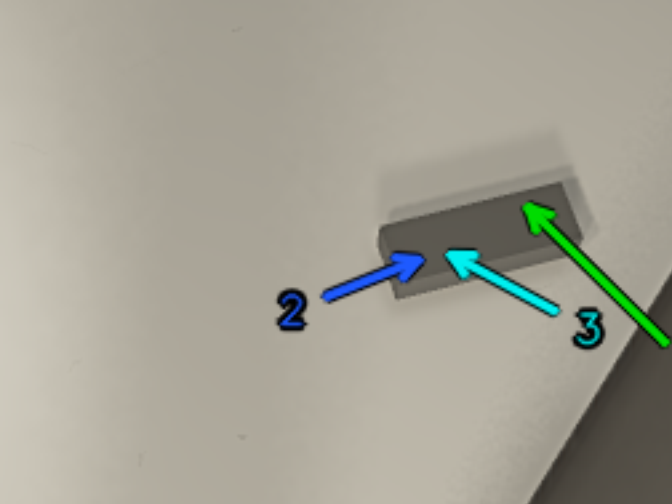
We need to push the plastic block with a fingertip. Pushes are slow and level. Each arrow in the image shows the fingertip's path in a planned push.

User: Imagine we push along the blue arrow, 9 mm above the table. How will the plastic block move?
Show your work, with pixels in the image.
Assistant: The push goes from (326, 296) to (418, 259).
In the image, it goes mostly right.
The center of mass is at (478, 240).
The push's line passes through the center of mass.
Pushing right, through the center of mass, slides it with almost no turn.
Answer: It slides along with almost no turn.
